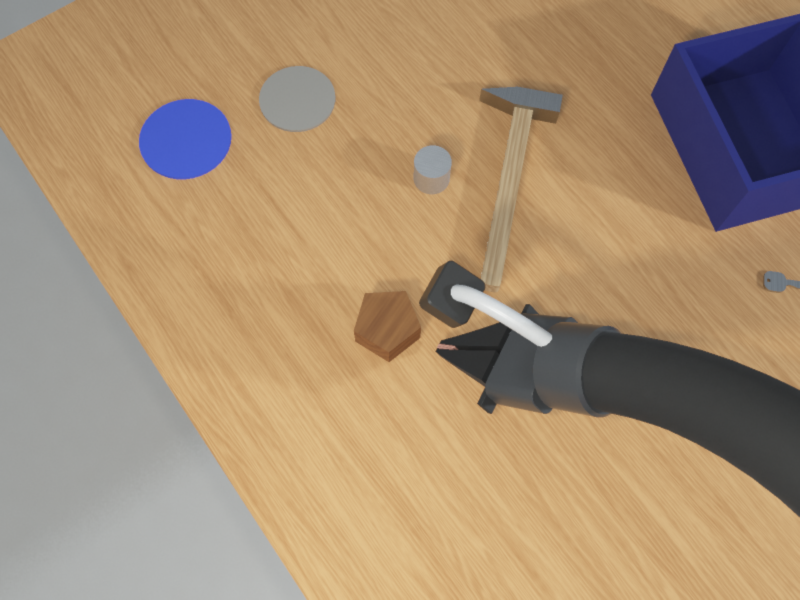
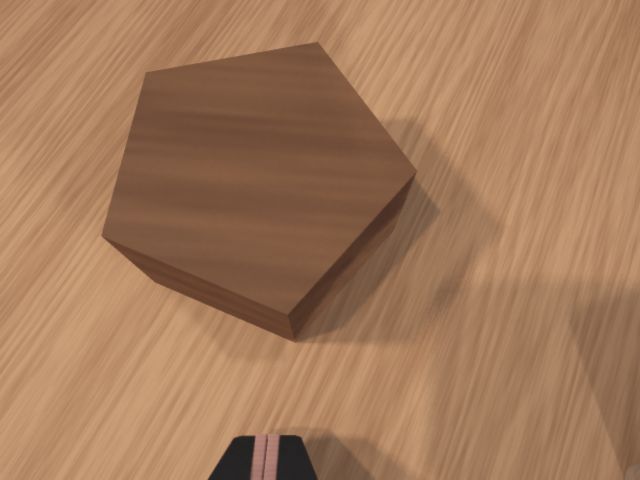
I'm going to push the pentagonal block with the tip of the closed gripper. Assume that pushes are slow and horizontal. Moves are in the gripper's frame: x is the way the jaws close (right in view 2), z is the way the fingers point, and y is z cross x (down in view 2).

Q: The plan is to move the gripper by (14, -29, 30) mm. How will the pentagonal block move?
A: It slides, and turns counterclockwise by about 20° (seen from above).
